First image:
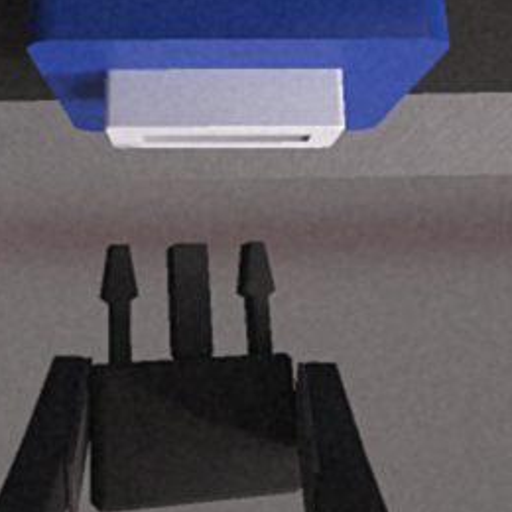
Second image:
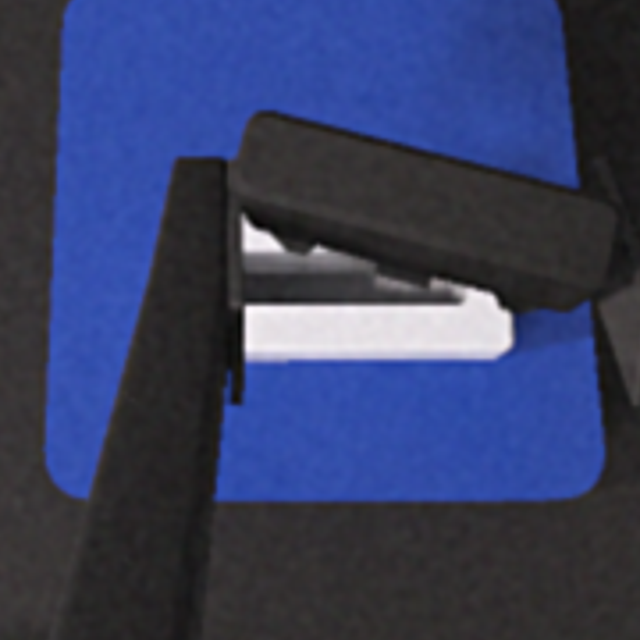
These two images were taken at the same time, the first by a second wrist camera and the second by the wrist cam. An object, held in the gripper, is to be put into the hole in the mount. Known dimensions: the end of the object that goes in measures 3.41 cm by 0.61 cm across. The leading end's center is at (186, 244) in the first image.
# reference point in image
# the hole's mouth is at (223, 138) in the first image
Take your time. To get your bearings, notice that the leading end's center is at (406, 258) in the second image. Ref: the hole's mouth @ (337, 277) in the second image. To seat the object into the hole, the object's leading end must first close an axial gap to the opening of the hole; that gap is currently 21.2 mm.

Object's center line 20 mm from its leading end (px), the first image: (191, 353)
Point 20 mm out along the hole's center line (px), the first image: (224, 238)
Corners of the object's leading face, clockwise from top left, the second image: (293, 202), (533, 267), (524, 316), (281, 249)
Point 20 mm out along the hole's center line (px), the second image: (344, 253)
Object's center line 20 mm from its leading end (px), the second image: (414, 233)
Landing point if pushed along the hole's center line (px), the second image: (392, 283)
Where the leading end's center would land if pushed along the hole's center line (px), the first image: (186, 138)

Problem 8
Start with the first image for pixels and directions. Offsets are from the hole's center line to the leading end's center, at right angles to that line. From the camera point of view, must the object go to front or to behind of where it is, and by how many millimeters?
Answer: To behind, 0.9 mm

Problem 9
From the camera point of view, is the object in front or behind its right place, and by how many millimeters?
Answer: In front, 0.9 mm

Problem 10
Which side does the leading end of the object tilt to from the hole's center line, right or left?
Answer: Left

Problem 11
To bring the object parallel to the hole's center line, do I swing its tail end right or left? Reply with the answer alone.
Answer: Left

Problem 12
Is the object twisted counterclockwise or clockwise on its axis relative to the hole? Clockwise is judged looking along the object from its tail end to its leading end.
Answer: Clockwise

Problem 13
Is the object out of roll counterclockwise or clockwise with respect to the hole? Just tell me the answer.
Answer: Clockwise

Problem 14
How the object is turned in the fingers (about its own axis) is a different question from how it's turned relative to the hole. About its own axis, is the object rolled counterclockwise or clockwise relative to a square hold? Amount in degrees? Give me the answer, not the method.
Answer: 15.6° clockwise
